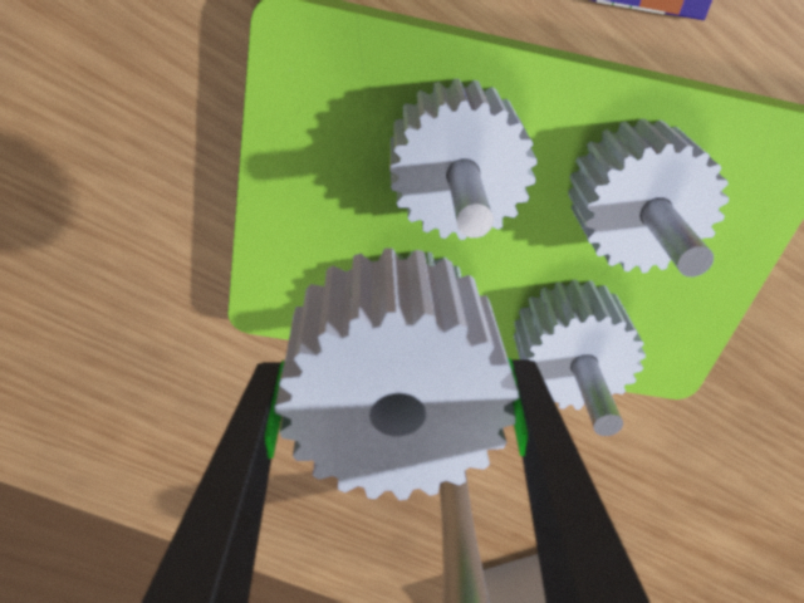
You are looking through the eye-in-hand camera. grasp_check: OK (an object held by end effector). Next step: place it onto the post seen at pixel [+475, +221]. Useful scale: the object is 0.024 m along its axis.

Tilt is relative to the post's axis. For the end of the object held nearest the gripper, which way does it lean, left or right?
right
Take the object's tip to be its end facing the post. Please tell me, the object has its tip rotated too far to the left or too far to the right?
Too far to the left.
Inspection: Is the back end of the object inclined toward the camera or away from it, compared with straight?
The back end is inclined 3° toward the camera.
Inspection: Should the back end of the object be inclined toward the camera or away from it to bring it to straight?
The back end should be inclined 3° away from the camera.
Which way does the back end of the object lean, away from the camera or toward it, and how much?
Toward the camera, 3 degrees.
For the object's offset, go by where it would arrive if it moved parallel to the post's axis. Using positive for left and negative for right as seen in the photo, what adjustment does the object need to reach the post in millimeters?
-22 mm
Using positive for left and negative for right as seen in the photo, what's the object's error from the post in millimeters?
+22 mm
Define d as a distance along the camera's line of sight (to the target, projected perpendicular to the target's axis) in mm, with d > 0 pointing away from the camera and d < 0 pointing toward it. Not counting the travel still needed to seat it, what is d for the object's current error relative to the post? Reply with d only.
5
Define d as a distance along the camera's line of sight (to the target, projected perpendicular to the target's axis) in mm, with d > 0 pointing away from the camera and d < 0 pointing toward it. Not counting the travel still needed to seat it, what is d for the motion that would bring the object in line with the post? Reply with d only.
-5
